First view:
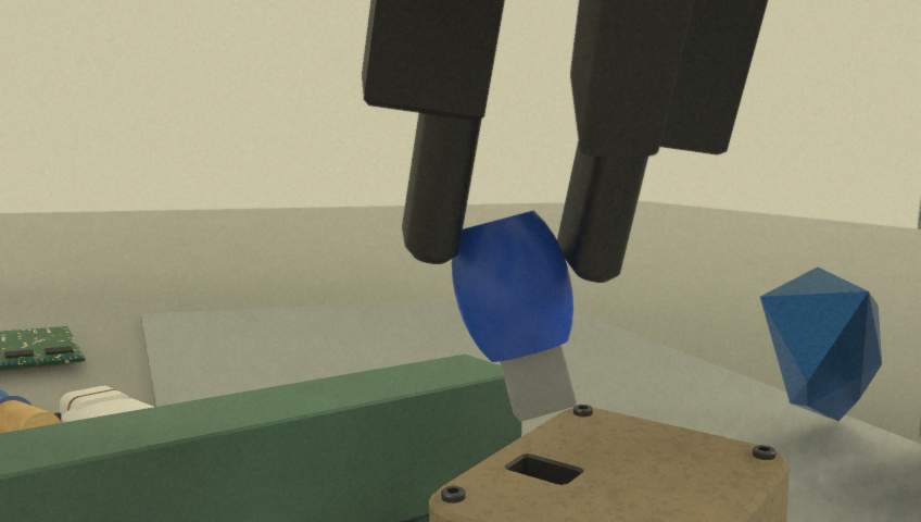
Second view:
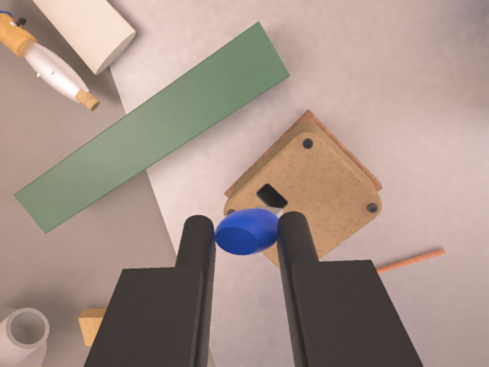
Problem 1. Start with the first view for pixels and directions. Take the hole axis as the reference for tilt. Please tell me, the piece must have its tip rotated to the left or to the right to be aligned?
To the left.

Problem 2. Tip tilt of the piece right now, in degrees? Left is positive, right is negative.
-14°

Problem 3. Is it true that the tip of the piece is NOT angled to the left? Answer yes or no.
yes

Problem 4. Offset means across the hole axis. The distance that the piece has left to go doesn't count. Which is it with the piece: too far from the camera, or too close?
Too close to the camera, 1 mm.

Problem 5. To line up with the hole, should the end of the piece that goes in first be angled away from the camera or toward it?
away

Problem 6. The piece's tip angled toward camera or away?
toward
